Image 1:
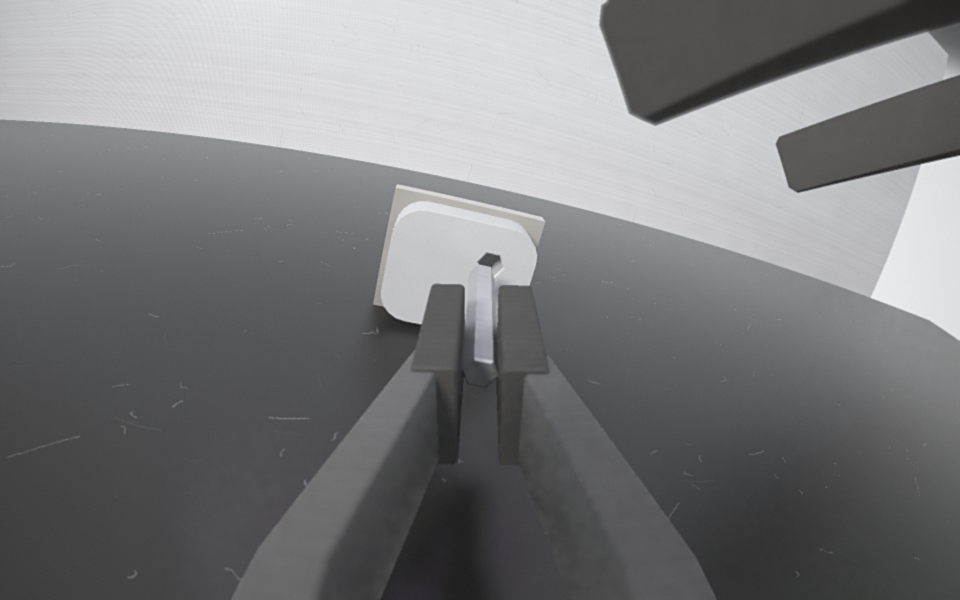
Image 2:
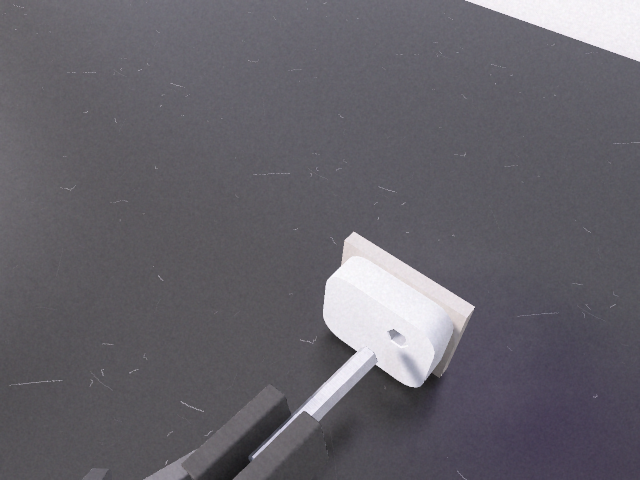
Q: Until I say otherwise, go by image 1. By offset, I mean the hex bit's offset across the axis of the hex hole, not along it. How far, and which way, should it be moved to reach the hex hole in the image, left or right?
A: 3.7 mm right

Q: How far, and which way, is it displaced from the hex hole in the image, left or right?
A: 3.7 mm left

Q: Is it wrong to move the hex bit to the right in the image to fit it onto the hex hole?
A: No

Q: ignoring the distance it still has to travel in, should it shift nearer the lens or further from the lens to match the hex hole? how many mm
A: further from the lens, 2.1 mm

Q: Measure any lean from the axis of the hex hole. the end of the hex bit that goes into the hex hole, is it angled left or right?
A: right

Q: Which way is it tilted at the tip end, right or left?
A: right
